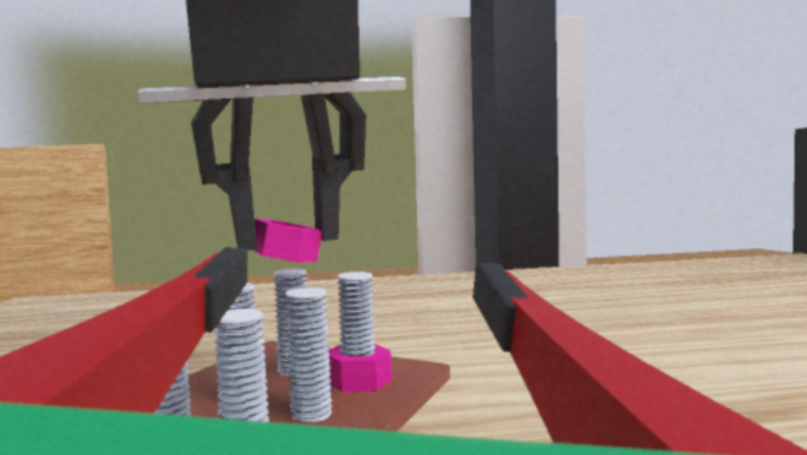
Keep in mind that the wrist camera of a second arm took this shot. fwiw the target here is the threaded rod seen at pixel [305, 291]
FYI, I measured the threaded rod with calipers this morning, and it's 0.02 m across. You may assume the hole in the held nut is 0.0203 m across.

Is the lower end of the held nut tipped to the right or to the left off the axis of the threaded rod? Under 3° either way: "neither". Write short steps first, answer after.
Lower end at [283, 255]
10 mm back along its center line: [286, 237]
If it were straight, that would be at [282, 237]
The difference has a component of 4.2 px to the right
At about 1.87 px/mm, that's 4.2 / 1.87 = 2.2 mm
Its back end leans asin(2.2 / 10) = 13° that way, so its lower end points to the left
=> Left
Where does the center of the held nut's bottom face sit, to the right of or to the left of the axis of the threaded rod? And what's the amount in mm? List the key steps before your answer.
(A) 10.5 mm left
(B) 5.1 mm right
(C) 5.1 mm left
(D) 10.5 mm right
Lower end at [283, 255], threaded rod at [305, 291]
Gap along the axis ≈ 12.8 mm
Pushed straight on, it lands at [284, 279]
Its miss has a component of 20.8 px to the left
Scale that way ≈ 1.98 px/mm
Offset = 20.8 / 1.98 = 10.5 mm
=> A
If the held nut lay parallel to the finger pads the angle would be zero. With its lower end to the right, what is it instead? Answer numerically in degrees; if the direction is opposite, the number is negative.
-16
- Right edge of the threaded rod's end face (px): [324, 290]
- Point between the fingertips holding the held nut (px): [287, 240]
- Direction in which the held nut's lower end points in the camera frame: [-0.19, 0.98, 0.06]
